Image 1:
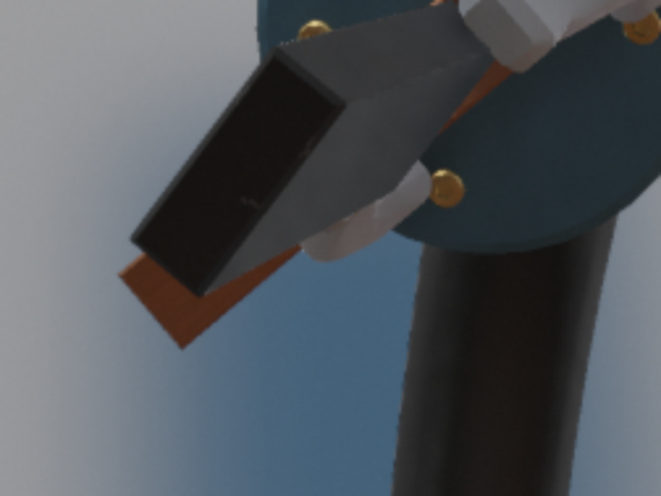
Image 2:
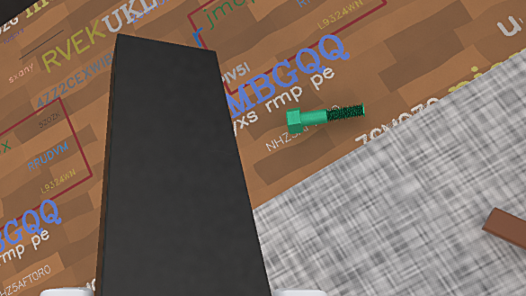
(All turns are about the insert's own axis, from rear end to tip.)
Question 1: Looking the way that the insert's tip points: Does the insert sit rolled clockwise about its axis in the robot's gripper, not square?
Yes
